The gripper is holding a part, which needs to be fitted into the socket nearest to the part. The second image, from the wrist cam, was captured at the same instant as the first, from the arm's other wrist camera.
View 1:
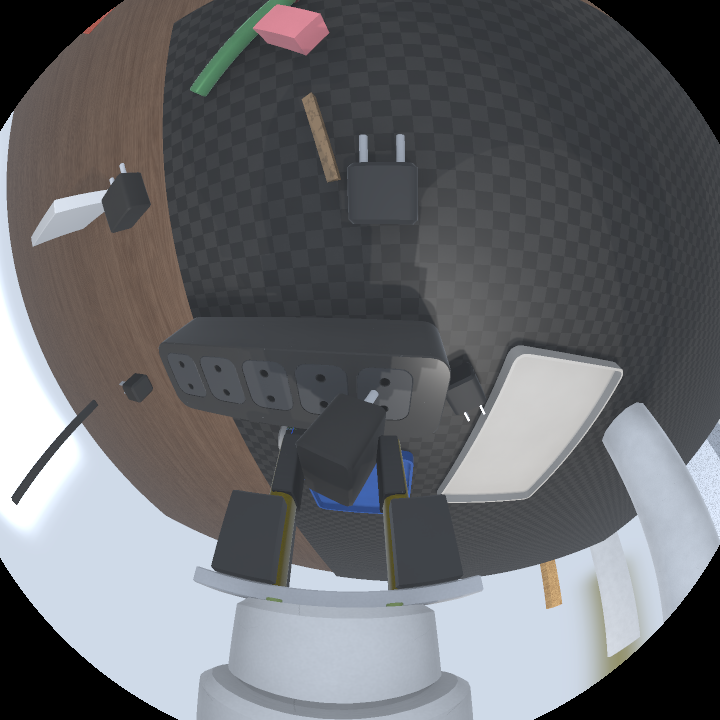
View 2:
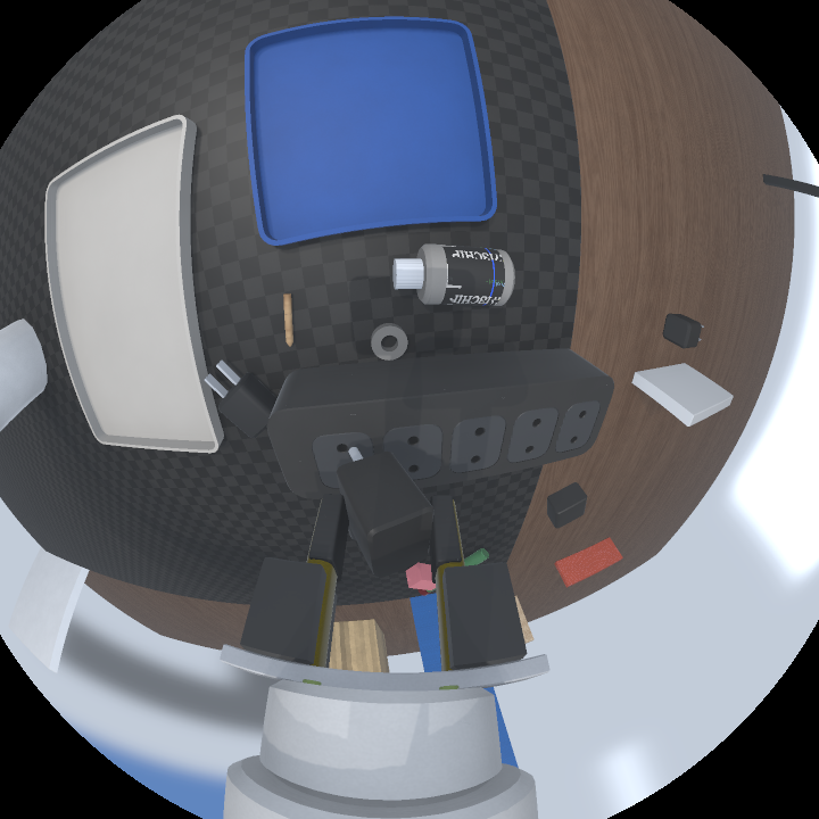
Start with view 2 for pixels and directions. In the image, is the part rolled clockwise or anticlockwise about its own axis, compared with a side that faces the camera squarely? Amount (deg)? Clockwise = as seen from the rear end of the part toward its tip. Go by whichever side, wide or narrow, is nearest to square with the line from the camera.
clockwise, 15°
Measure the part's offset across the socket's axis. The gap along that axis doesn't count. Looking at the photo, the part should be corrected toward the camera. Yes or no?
No
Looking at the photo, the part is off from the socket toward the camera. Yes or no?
Yes
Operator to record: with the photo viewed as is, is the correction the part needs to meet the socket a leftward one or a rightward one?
Leftward
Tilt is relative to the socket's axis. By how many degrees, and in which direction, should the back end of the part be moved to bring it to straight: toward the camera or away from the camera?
2°, away from the camera
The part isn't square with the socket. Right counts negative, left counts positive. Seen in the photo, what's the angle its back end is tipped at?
-19°
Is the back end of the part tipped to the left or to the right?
right
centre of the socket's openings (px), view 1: (384, 396)
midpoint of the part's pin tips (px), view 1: (373, 406)
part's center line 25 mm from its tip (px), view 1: (352, 438)
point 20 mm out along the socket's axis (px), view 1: (381, 423)
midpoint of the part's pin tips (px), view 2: (354, 465)
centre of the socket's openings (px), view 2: (345, 462)
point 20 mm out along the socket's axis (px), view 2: (345, 493)
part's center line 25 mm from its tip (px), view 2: (375, 502)
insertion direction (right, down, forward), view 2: [-0.15, -0.49, 0.86]
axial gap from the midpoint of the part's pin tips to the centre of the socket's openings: 5.4 mm
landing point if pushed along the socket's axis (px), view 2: (354, 457)
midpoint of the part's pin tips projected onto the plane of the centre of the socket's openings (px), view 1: (374, 399)
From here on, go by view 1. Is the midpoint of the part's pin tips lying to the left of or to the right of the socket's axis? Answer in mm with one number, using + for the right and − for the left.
-4.9
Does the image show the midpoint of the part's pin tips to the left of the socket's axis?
yes
